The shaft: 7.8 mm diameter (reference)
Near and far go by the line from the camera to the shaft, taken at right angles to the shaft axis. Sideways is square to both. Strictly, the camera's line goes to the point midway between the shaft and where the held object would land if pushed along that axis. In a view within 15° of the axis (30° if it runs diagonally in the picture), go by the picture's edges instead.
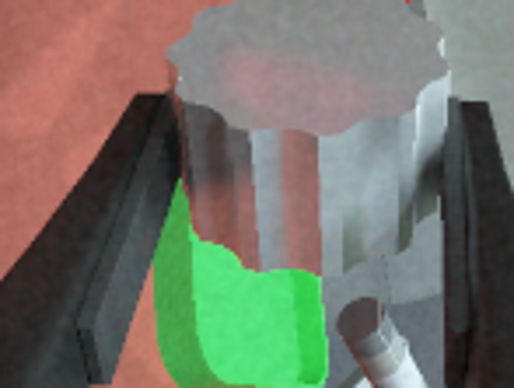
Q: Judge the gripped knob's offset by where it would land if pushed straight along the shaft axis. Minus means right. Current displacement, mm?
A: -4.0 mm
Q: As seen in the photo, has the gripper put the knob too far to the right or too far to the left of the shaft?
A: It has put it too far to the right.
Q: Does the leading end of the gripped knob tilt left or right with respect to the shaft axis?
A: Left
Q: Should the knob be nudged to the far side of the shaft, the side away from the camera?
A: Yes
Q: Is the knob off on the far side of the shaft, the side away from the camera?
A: No
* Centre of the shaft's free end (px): (360, 318)
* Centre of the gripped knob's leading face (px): (315, 183)
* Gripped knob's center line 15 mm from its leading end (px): (312, 92)
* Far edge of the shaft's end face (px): (351, 302)
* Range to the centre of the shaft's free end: 15.6 cm
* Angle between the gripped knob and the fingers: 90 degrees
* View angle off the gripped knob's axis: 49 degrees
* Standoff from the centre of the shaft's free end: 30.4 mm
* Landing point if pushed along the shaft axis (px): (388, 314)
